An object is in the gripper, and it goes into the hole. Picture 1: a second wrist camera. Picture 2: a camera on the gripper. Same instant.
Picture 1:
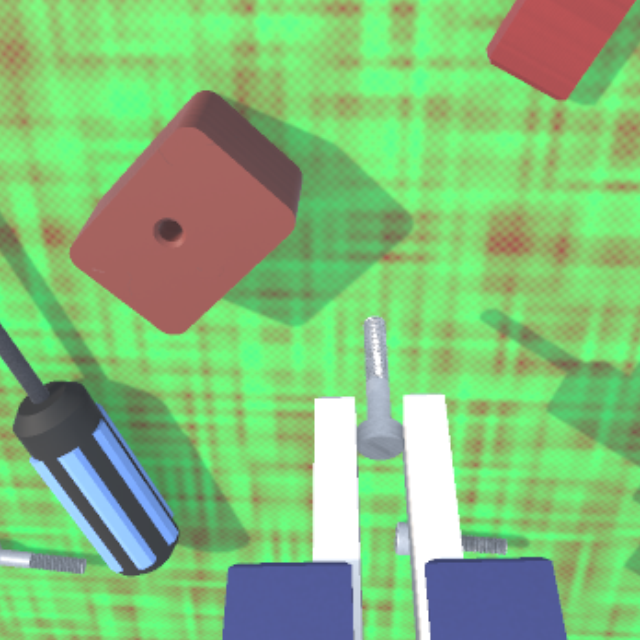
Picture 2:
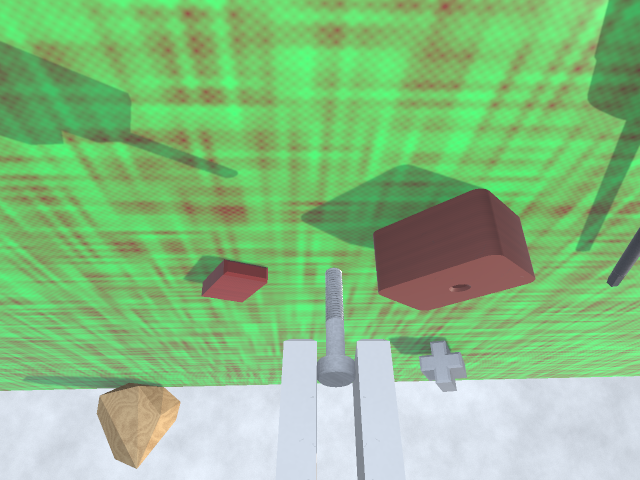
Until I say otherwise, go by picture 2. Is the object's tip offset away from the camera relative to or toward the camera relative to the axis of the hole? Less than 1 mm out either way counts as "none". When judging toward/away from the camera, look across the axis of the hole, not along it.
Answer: Toward
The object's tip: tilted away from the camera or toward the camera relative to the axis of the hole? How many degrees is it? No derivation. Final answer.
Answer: 15° away
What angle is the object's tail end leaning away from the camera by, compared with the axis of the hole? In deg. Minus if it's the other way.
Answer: -15
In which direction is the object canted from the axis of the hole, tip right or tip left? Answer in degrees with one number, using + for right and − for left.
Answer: -1
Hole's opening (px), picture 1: (169, 233)
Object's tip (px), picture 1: (374, 322)
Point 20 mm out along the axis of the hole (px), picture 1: (143, 293)
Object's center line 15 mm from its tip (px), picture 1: (377, 390)
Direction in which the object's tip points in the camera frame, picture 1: [0.01, -0.74, 0.67]
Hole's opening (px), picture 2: (459, 288)
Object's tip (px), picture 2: (333, 272)
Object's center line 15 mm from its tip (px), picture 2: (334, 328)
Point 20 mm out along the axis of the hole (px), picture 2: (473, 363)
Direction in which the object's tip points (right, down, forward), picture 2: [0.00, -0.74, 0.67]
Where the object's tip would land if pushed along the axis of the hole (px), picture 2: (333, 264)
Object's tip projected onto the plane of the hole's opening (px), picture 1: (374, 317)
